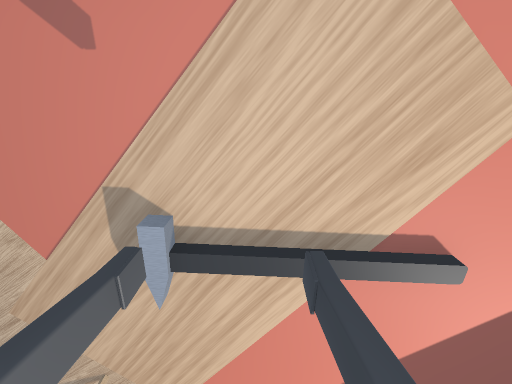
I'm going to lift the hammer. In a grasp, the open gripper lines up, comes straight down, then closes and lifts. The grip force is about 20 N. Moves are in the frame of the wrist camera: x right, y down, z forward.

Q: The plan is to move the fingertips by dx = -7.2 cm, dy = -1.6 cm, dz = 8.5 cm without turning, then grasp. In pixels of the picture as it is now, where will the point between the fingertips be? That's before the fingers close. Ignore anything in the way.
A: [151, 215]

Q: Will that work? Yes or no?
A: Yes
